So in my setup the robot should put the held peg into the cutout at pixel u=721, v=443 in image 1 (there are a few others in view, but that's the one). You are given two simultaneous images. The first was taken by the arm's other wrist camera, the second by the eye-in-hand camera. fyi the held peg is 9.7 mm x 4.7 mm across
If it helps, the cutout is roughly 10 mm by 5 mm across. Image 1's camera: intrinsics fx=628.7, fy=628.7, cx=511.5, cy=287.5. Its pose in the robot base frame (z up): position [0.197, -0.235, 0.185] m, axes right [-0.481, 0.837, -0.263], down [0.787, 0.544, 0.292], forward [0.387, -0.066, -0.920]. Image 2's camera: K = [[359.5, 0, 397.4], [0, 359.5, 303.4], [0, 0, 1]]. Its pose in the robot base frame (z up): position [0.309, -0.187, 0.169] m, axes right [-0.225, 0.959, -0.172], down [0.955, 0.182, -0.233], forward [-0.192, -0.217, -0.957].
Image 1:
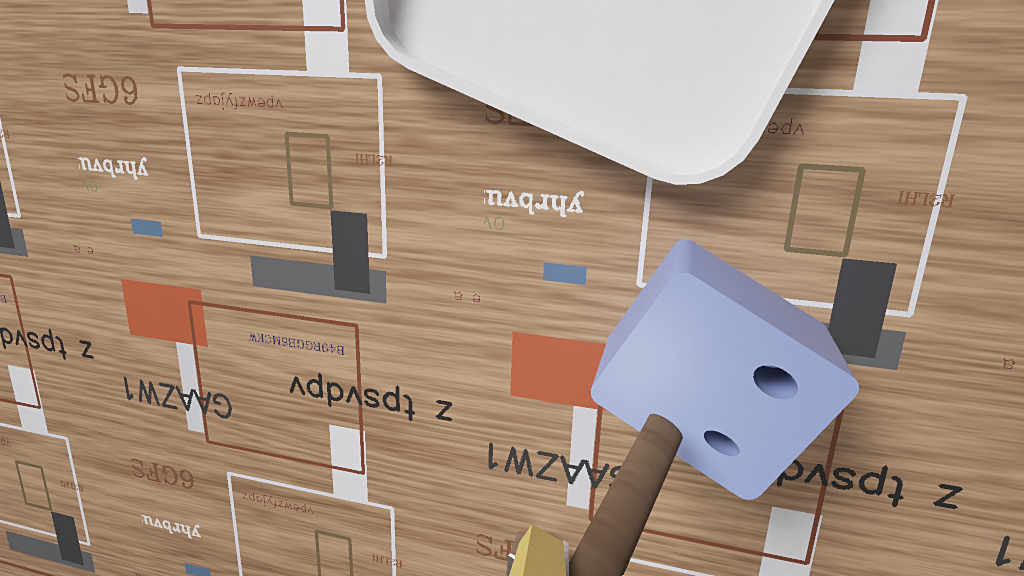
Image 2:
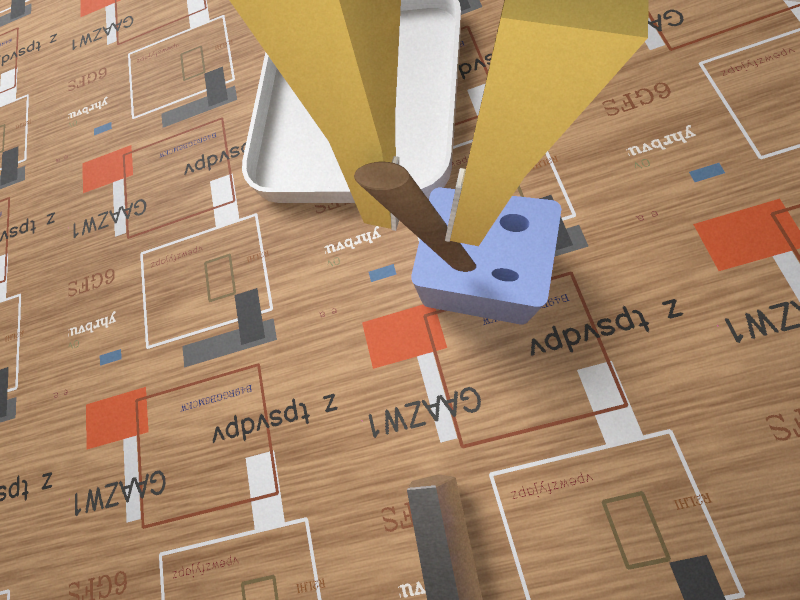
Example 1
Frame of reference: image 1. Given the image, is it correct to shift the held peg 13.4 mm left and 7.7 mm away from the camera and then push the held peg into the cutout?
No. That move goes the wrong way. Swing the held peg's rear end 12° right and 4° towards the camera, pivoting on its tip. Shift the held peg 13.4 mm right and 7.7 mm away from the camera. Then guide it straight in.
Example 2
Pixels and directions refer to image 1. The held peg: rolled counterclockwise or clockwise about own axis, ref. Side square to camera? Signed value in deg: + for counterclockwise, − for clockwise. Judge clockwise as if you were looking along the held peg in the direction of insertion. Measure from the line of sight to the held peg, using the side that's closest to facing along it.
-12
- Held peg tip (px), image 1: (665, 426)
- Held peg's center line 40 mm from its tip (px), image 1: (612, 535)
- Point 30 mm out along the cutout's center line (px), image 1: (727, 517)
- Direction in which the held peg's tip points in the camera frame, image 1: [0.46, -0.35, 0.82]
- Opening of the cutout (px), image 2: (505, 274)
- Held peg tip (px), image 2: (463, 265)
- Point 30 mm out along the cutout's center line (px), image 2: (516, 243)
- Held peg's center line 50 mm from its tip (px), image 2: (426, 225)
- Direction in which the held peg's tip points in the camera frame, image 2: [0.34, 0.09, 0.94]
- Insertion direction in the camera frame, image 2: [0.17, 0.23, 0.96]
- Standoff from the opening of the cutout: 7.0 mm
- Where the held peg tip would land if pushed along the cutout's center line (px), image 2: (463, 271)
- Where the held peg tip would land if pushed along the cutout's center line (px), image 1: (666, 413)
